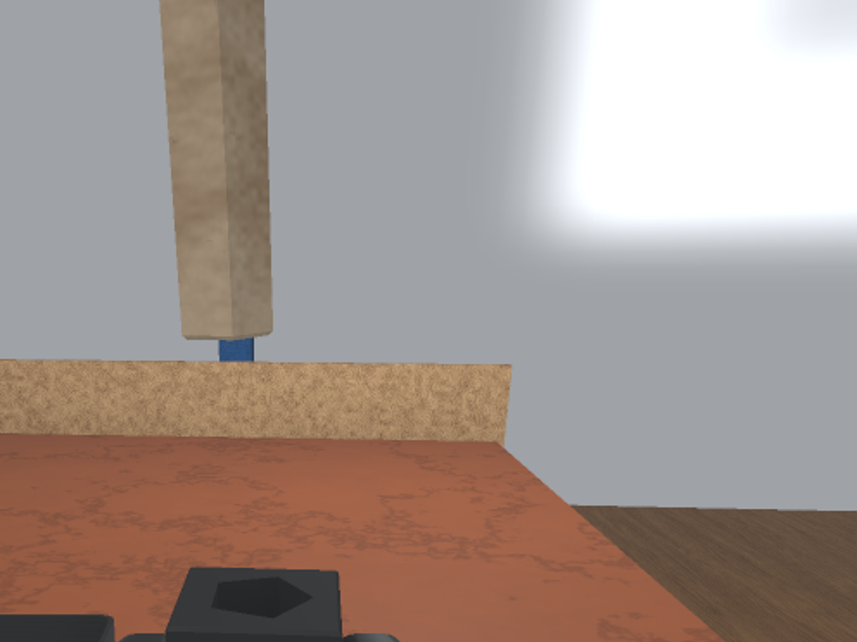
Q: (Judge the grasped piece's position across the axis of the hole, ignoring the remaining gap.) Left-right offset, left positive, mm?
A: 3.3 mm

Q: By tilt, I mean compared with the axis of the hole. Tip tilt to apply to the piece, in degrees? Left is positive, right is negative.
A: +2°

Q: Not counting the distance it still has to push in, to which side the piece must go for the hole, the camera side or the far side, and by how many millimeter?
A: To the camera side, 9.3 mm.

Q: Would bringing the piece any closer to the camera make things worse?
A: No
